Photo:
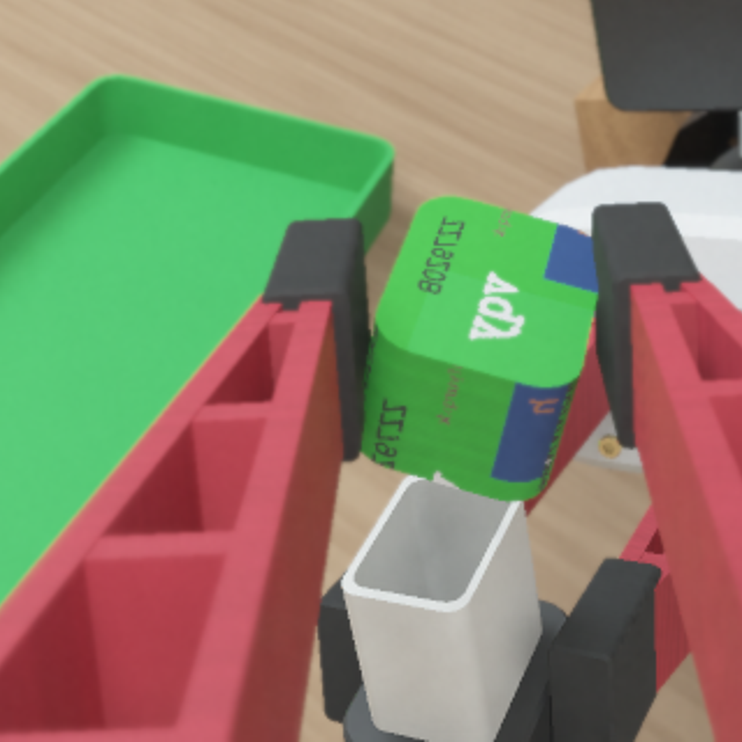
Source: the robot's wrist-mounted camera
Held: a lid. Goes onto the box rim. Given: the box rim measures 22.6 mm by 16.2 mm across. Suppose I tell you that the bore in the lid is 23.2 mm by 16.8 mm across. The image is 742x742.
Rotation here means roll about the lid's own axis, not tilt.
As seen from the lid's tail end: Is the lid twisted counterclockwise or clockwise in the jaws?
clockwise
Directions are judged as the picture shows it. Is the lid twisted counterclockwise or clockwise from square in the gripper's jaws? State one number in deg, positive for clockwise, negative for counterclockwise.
+13
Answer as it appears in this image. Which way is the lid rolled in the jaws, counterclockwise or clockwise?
clockwise
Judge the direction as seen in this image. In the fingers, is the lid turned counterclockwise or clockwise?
clockwise
